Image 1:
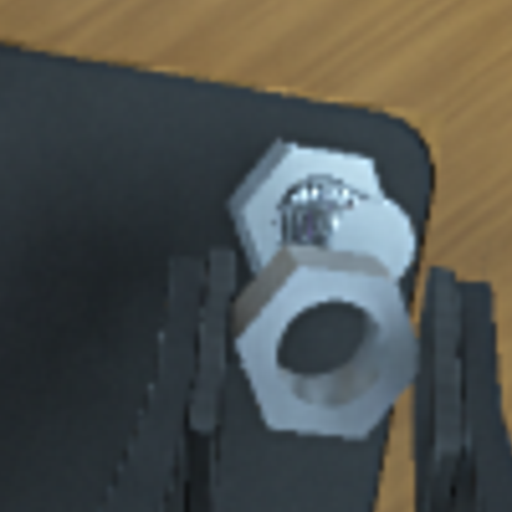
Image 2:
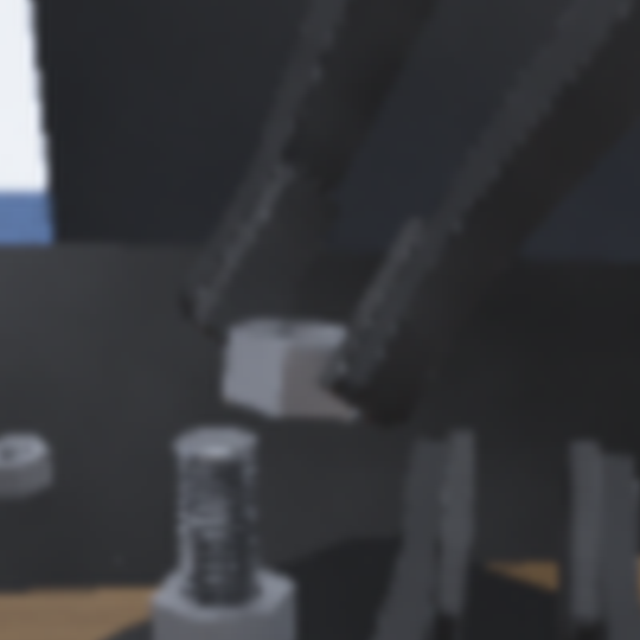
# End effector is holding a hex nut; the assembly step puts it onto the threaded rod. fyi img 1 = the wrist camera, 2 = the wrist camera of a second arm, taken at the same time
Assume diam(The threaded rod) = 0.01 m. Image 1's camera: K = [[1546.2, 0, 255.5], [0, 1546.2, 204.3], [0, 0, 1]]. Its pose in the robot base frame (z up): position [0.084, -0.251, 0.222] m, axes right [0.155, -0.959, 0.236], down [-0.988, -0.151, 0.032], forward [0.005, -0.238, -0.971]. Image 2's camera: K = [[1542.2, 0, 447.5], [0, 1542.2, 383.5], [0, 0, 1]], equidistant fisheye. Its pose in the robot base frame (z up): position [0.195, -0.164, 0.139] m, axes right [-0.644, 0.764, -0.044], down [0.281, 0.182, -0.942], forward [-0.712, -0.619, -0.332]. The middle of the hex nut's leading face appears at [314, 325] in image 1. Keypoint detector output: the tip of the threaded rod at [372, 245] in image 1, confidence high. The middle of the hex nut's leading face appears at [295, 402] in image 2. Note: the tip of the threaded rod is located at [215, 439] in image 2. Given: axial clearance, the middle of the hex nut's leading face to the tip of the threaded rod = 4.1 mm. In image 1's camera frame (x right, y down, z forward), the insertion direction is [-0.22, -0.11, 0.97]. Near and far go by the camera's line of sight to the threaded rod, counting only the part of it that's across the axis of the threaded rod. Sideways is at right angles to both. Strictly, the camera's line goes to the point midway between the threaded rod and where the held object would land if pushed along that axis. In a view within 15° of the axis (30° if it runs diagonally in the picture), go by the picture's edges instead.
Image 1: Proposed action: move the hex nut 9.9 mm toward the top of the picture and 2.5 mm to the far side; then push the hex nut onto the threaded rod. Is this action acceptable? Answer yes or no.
No. Tilt the hex nut's back end 9° toward the top of the picture, pivoting on its leading end. Then make that move, and guide it straight on.
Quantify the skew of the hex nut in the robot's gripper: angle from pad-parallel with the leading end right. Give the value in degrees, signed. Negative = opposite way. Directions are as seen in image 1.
-10
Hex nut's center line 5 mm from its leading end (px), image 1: [324, 342]
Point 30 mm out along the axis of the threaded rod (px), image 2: [206, 197]
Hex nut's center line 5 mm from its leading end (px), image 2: [300, 362]
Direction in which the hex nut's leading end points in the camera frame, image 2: [-0.13, 0.97, 0.20]
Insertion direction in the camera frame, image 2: [-0.01, 0.96, 0.28]
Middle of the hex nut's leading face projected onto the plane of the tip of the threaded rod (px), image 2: [296, 433]
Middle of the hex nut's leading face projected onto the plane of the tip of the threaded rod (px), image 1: [304, 318]
